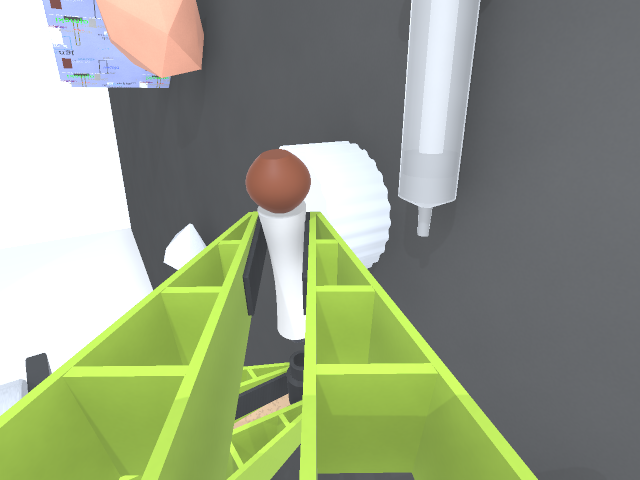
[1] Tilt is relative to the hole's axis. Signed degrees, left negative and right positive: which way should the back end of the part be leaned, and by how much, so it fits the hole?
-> +2.5°

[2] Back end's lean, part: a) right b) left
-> b

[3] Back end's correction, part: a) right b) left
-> a

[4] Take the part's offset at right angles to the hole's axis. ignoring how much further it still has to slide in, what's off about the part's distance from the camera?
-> it's too close

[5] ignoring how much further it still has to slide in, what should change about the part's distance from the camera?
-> make it farther
